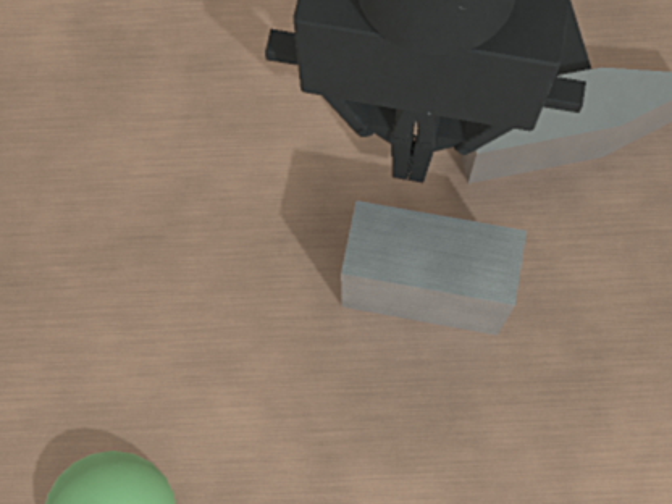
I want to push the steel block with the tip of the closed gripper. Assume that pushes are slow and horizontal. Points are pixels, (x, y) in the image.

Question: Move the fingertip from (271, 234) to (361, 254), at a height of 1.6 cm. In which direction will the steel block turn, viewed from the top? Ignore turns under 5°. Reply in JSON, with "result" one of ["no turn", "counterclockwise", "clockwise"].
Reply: {"result": "no turn"}
